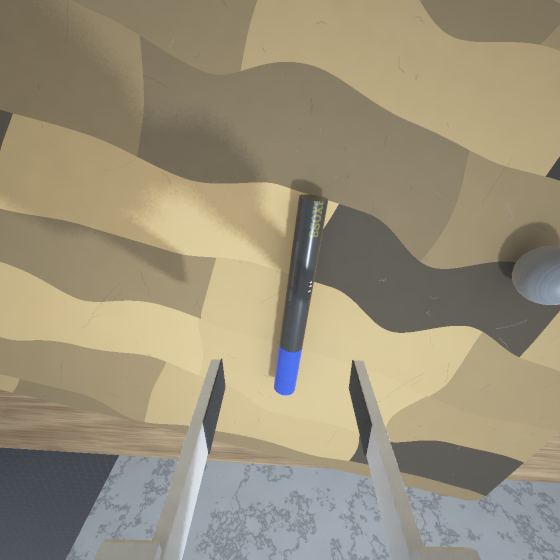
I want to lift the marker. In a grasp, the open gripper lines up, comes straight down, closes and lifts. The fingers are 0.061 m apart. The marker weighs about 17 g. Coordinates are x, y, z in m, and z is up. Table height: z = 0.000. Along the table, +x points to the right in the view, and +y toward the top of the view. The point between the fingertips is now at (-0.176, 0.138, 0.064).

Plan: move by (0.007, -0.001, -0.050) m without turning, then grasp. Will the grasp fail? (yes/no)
yes
